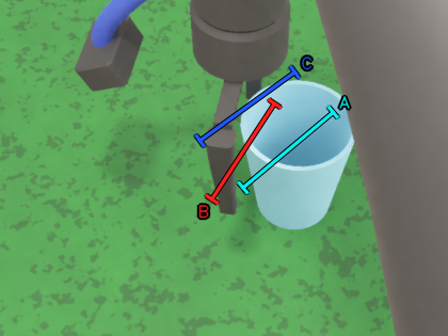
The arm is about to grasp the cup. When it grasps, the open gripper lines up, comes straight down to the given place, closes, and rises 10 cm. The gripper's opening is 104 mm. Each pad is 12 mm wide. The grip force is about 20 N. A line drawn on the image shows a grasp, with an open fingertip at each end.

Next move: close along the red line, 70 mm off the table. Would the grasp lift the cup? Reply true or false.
false
